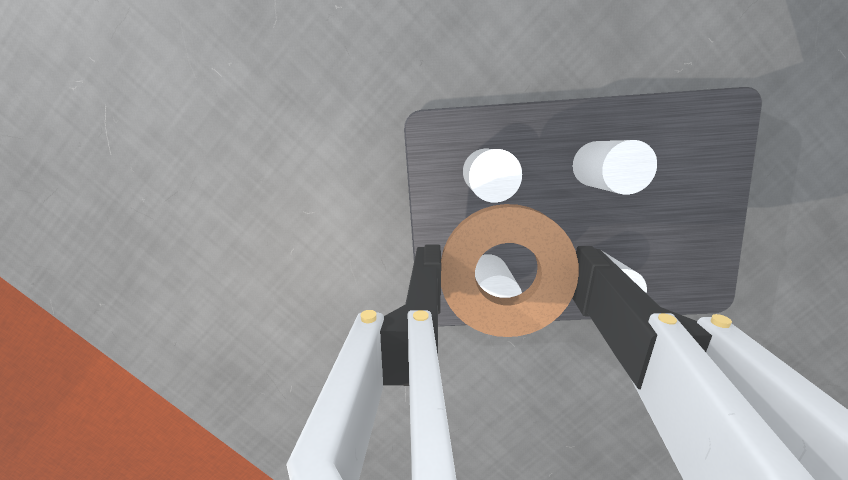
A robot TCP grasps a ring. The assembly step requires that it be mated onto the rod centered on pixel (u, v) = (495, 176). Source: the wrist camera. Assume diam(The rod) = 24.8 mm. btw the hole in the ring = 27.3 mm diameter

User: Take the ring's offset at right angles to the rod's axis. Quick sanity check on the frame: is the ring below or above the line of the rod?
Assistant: Below
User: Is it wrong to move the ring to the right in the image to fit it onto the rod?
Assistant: Yes
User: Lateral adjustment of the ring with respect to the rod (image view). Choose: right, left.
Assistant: Left
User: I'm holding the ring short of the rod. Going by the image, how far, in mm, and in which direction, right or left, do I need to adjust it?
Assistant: 2 mm, left
